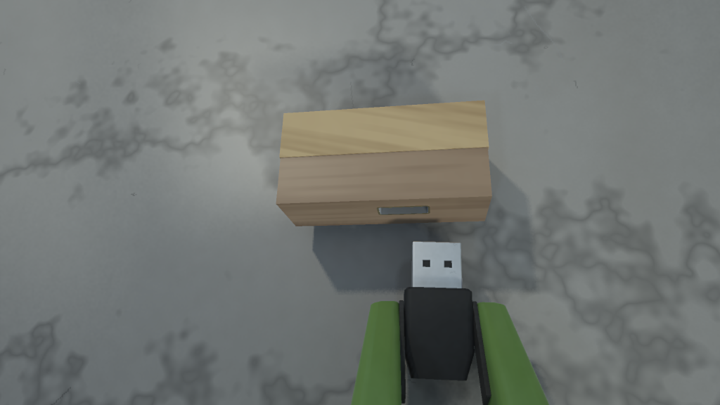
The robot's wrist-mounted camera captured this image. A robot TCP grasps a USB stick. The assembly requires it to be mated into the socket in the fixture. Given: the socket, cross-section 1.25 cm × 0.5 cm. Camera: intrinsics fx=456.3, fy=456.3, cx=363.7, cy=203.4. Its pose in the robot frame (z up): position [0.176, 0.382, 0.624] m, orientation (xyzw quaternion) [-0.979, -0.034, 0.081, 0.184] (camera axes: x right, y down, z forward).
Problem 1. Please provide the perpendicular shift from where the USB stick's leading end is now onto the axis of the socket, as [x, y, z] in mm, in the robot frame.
[-7.9, -0.6, 3.2]

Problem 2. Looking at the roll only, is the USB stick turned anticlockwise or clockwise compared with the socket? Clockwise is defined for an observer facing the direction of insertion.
Clockwise

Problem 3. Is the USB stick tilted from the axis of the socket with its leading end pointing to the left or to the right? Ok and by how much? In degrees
Right, 1°

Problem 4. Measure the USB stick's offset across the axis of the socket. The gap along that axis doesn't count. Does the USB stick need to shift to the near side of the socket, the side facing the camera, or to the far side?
near

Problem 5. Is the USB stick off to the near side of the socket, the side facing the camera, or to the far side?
far

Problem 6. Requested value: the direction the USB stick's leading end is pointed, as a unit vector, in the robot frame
[-0.05, 1.00, 0.00]

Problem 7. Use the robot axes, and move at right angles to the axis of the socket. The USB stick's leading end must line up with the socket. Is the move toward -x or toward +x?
-x

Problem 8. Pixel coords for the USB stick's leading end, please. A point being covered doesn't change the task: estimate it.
(435, 243)

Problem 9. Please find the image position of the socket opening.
(403, 210)

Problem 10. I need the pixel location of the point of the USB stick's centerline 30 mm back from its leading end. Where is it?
(437, 369)

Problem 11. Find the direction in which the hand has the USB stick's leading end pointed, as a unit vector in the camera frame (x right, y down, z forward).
[0.04, -0.93, 0.36]

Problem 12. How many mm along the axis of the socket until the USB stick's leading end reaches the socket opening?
8.2 mm

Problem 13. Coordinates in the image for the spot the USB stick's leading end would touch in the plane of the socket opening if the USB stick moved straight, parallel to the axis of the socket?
(434, 213)
